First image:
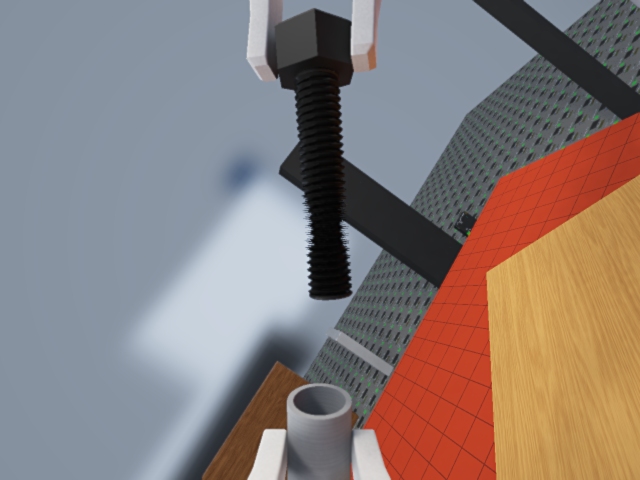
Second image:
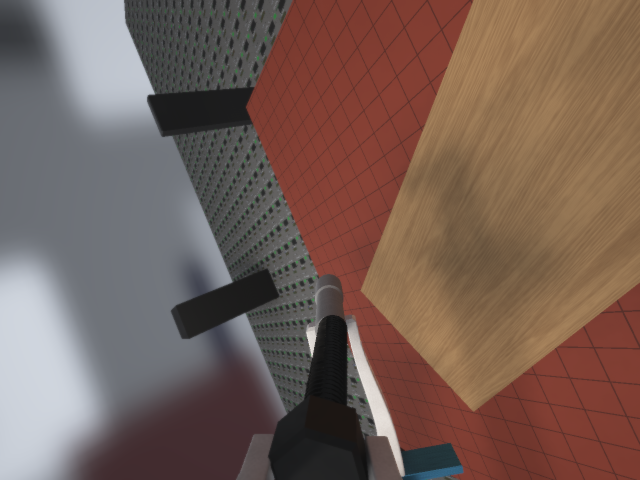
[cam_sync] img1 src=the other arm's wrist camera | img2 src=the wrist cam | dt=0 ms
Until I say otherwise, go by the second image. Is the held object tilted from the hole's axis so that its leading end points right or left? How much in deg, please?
Right, 4°

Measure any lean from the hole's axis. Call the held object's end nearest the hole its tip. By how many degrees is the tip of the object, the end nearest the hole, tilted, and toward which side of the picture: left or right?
4° to the right

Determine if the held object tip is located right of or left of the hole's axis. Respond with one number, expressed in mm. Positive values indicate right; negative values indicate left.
1.2

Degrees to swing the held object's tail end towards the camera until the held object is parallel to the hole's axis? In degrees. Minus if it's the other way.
-1

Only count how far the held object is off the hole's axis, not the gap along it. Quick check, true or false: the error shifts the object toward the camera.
True
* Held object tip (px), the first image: (330, 295)
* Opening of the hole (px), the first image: (319, 399)
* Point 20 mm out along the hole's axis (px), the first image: (319, 336)
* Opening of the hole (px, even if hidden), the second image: (330, 330)
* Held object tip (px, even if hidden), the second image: (332, 328)
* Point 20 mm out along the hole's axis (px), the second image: (331, 346)
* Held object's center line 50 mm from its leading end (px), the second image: (327, 385)
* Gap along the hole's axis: 29.1 mm
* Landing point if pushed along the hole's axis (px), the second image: (331, 306)
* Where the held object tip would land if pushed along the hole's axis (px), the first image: (330, 375)
